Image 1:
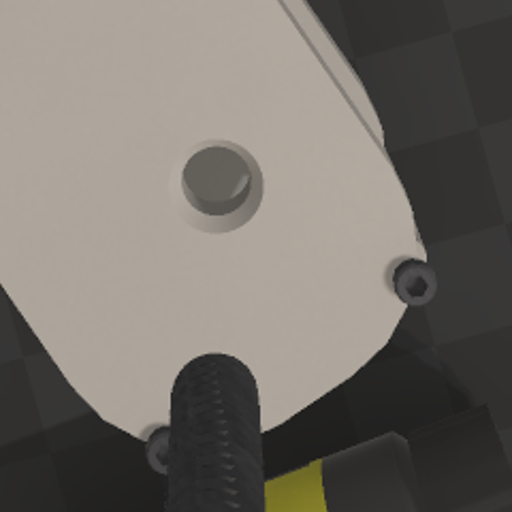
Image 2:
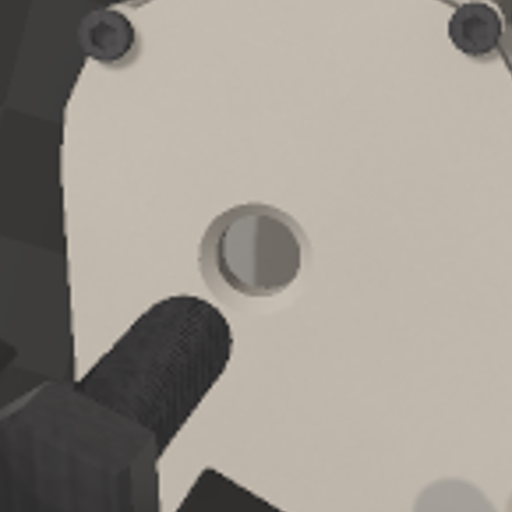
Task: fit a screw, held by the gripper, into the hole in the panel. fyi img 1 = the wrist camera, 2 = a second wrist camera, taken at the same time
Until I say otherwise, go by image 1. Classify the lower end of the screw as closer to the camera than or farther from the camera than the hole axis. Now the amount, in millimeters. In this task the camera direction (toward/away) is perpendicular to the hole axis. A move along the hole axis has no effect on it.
Farther, 2.0 mm
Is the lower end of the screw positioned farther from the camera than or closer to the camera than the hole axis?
Farther
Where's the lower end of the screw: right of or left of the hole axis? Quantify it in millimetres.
Left, 0.1 mm
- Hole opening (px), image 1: [216, 186]
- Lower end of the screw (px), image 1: [215, 394]
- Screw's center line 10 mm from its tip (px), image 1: [215, 472]
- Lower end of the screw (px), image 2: [185, 340]
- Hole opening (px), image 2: [255, 259]
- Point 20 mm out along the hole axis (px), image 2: [214, 308]
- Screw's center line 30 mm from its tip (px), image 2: [84, 460]
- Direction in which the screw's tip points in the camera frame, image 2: [-0.01, -0.18, 0.98]
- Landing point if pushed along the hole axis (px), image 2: [267, 244]
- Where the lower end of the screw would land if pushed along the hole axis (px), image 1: [215, 202]
